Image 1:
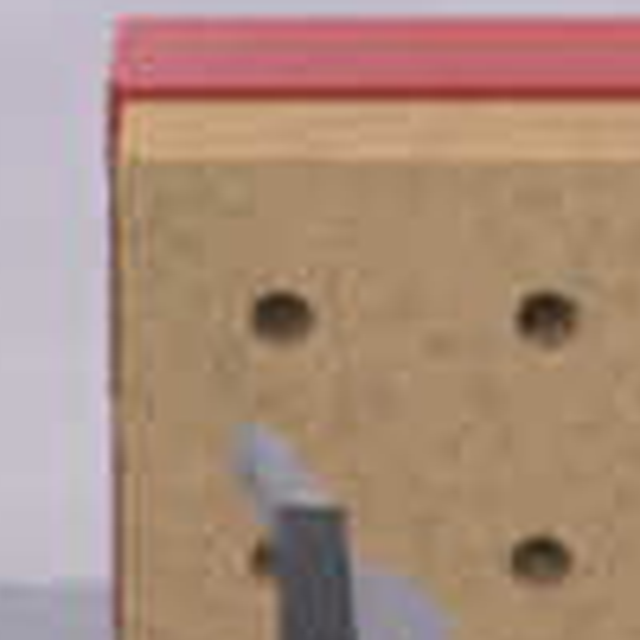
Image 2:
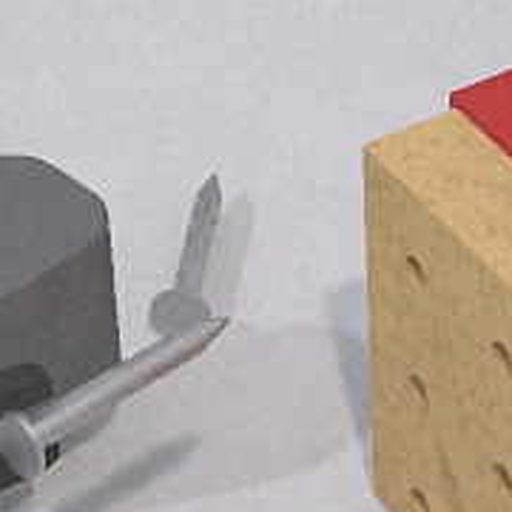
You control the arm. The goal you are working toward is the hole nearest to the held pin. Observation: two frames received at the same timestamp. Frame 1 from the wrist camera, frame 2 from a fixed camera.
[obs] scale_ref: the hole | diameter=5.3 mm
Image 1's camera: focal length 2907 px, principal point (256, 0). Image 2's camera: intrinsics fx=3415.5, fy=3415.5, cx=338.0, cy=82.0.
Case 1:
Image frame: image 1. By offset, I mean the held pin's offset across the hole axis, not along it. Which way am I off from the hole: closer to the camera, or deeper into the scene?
Closer to the camera.

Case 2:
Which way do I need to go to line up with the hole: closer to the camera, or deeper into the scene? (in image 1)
Deeper into the scene.

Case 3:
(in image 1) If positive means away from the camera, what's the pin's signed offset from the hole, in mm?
-2.8 mm

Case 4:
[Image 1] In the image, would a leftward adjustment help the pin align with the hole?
No

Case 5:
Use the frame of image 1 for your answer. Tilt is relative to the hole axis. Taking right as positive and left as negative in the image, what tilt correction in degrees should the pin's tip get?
12.3°
